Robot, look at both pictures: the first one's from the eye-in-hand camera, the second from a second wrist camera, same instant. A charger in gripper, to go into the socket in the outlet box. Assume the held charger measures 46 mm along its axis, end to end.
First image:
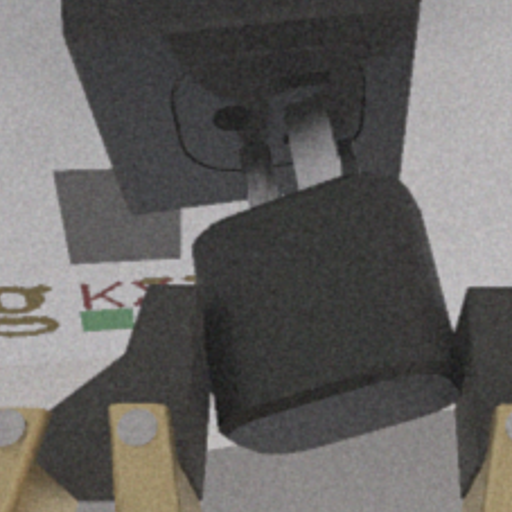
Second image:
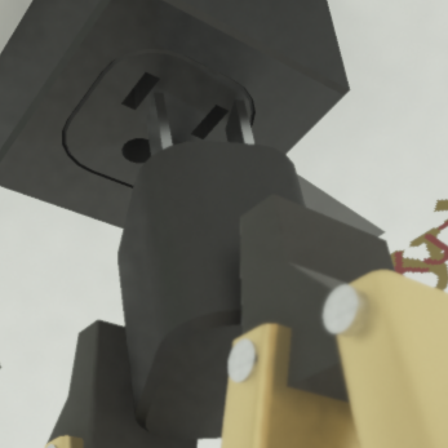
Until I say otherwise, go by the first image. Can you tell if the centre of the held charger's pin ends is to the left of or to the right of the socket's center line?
Right
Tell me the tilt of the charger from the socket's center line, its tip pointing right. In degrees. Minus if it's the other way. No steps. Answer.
-1.0
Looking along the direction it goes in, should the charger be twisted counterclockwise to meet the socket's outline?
No.
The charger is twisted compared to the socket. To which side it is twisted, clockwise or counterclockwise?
Counterclockwise
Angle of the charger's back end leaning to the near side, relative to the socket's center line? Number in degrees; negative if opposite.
-3.4
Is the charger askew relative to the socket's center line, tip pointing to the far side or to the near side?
Near side
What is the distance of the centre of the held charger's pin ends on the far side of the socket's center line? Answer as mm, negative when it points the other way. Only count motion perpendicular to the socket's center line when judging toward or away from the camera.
4
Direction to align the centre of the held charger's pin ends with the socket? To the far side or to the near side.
Near side
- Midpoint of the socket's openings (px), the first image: (271, 113)
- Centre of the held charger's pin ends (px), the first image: (288, 134)
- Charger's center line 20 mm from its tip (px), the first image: (311, 248)
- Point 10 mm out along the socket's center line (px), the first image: (281, 167)
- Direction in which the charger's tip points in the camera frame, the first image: [-0.21, -0.91, 0.37]
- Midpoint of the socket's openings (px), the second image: (158, 128)
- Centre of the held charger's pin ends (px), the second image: (187, 133)
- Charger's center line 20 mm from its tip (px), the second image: (206, 231)
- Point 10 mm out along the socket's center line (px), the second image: (162, 174)
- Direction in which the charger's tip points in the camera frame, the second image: [-0.18, -0.83, 0.54]
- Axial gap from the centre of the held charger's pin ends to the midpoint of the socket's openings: 1 mm
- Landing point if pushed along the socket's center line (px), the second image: (187, 128)
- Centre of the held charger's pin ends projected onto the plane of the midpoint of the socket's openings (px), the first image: (287, 129)
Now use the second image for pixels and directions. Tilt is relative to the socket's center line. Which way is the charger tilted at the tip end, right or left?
Left
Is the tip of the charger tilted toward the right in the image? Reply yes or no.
no
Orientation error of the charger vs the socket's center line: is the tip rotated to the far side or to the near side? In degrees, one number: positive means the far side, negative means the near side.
-1.0
